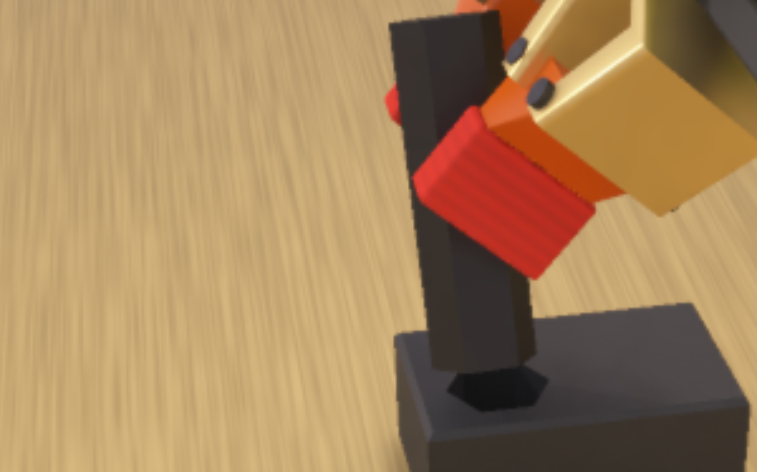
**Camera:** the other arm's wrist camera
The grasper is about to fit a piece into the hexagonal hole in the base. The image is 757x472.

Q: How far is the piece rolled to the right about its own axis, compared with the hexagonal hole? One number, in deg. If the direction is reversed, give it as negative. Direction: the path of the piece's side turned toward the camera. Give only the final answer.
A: 0
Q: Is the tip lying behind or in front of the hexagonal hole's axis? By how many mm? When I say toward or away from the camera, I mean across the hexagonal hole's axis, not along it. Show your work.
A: Tip at [484, 361], hexagonal hole at [498, 385]
Gap along the axis ≈ 6.9 mm
Pushed straight in, it lands at [485, 397]
Its miss has a component of 11.8 px toward the viewer
Scale that way ≈ 3.12 px/mm
Offset = 11.8 / 3.12 = 3.8 mm
So: In front, 3.8 mm
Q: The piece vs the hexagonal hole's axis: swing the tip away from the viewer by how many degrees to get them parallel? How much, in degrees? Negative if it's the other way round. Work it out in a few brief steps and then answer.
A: If it were straight, the piece would be seen about 59° from end-on
It's seen about 79° from end-on
Its top leans 79 - 59 = 20° away from the viewer, so its tip points toward the viewer
So: +20
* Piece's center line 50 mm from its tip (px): [448, 49]
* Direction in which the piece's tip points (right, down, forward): [0.11, 0.93, 0.35]
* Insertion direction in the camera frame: [0.00, 0.77, 0.64]
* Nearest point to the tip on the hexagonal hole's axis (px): [497, 350]
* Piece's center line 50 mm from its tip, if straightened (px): [481, 72]
